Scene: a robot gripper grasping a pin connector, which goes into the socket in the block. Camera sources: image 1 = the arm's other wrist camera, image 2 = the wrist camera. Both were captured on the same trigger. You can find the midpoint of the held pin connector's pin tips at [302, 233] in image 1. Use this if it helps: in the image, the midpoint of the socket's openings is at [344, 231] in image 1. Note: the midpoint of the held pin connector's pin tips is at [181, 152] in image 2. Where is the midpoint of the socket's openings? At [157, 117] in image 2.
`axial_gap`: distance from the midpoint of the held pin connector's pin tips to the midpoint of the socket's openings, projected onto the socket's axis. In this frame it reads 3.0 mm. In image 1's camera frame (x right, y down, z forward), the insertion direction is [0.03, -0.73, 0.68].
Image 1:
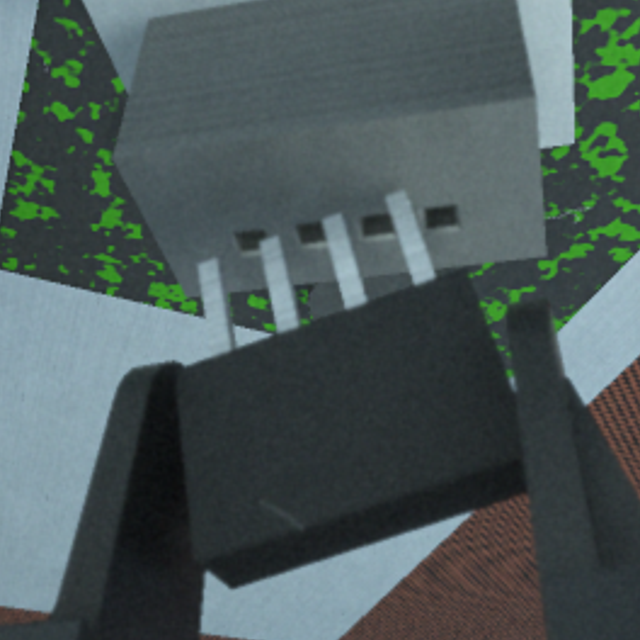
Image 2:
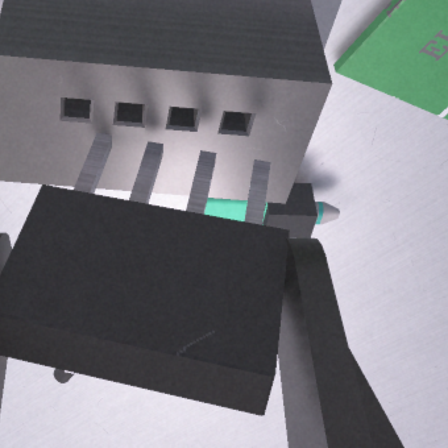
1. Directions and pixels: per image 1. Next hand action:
Tilt the pin connector's back end 13° left, pivoting on its leading end. Twist it 5° clockwise, as seen from its back end. Shift the pin connector 5 mm right and 3 mm to the far side. Then push it straight in.

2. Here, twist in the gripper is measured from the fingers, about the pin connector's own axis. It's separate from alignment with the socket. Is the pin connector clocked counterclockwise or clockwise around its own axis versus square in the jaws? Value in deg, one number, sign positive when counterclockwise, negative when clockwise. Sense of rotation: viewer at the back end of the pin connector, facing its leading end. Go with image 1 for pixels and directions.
-1
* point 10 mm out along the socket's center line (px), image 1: [343, 296]
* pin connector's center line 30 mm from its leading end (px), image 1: [359, 461]
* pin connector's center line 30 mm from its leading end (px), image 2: [136, 317]
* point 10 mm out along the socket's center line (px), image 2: [157, 167]
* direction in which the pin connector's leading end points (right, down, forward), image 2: [0.24, -0.64, 0.73]
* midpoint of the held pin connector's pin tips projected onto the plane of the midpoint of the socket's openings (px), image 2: [180, 138]
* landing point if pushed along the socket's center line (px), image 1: [303, 214]

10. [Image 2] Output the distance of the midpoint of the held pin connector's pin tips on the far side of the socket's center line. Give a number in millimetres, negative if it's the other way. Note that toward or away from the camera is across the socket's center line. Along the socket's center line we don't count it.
5

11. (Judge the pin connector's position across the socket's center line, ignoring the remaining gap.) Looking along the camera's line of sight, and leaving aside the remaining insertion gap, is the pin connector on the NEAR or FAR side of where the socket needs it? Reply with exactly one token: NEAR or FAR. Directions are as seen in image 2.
FAR
